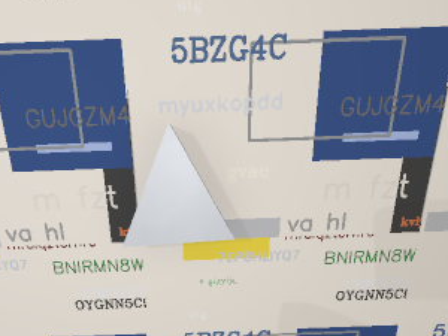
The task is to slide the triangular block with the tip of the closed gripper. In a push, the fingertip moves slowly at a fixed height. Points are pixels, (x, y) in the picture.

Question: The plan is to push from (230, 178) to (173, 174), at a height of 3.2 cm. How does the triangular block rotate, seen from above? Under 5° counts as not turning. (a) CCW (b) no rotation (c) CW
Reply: a
